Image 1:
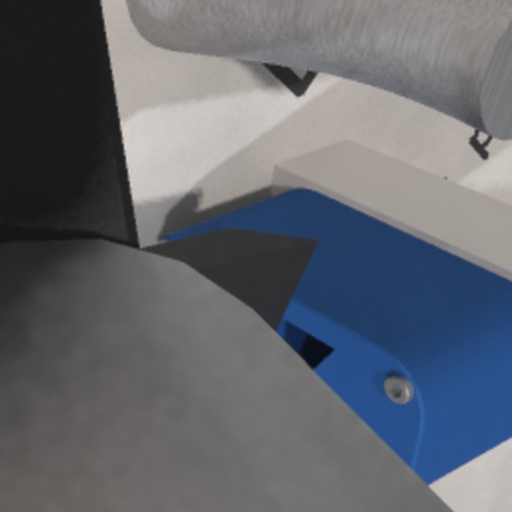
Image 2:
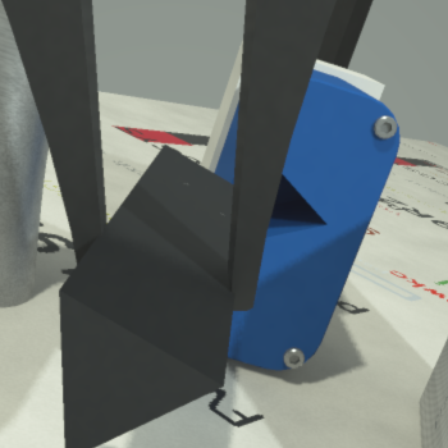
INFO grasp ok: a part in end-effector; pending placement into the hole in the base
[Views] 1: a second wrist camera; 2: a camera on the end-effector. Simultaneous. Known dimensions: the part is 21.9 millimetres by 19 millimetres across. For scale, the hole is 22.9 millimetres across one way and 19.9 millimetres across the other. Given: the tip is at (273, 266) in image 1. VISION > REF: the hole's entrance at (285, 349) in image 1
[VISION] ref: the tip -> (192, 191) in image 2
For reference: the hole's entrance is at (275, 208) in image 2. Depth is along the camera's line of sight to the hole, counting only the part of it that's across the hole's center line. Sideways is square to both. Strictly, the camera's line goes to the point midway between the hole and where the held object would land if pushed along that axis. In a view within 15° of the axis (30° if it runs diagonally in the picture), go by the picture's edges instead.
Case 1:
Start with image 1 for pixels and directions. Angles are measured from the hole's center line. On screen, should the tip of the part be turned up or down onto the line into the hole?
up

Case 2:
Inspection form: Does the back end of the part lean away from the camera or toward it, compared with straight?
The back end leans 4° toward the camera.

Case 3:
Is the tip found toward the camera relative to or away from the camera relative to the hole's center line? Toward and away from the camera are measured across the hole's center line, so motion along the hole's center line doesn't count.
toward

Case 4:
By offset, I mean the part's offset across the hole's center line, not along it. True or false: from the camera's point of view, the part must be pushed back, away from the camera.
True

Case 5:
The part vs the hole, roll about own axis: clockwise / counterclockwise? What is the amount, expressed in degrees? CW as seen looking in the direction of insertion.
counterclockwise, 18°

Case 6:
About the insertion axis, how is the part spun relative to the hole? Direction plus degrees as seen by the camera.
CCW 18°
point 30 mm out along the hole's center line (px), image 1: (172, 400)
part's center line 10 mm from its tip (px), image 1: (235, 275)
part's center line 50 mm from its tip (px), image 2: (167, 251)
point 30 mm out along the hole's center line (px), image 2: (292, 245)
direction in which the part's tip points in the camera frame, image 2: [0.11, -0.28, 0.95]
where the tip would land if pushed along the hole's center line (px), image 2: (191, 186)
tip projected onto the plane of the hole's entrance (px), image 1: (294, 257)

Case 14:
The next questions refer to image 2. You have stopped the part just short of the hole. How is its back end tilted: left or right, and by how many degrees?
Left, 6°
